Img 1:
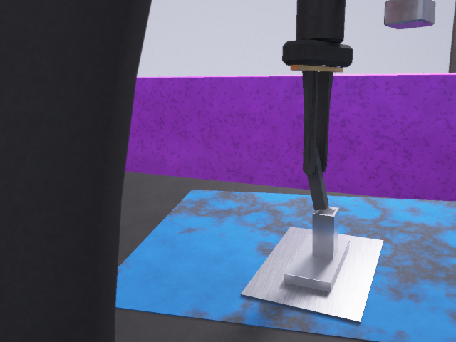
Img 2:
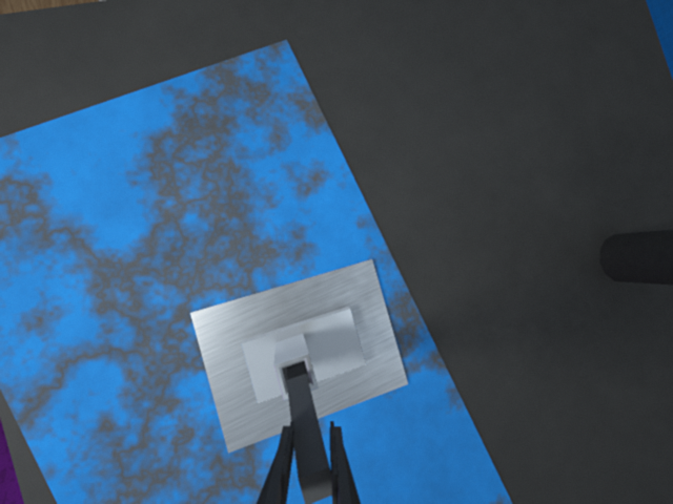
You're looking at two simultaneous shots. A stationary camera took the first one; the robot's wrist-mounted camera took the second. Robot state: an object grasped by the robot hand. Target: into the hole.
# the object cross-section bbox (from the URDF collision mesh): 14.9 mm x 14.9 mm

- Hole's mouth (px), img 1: (325, 210)
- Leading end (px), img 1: (321, 207)
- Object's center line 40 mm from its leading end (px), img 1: (315, 177)
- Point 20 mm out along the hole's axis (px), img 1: (326, 195)
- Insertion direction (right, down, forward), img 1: [0.06, 0.95, 0.32]
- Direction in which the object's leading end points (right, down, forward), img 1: [0.23, 0.95, 0.23]
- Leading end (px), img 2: (298, 385)
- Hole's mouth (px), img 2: (296, 376)
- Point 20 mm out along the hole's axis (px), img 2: (298, 388)
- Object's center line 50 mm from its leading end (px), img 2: (309, 441)
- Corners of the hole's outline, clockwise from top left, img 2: (281, 369), (304, 361), (311, 384), (288, 392)
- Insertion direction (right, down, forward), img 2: [-0.15, 0.07, 0.99]
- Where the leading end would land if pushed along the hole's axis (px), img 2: (298, 384)
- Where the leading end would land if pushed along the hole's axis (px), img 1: (321, 210)
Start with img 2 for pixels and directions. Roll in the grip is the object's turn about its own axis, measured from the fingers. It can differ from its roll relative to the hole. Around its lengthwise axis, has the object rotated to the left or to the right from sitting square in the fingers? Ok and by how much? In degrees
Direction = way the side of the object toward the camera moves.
Left, 13.7°
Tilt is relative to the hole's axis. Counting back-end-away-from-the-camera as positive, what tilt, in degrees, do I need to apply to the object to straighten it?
-11.0 degrees
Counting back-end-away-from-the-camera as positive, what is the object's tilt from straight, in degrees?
11.0 degrees
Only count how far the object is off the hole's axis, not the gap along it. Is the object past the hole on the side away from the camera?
Yes
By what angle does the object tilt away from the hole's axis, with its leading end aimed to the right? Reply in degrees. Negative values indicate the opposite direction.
-1.6
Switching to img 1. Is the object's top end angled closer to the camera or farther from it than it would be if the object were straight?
It's angled farther from the camera.
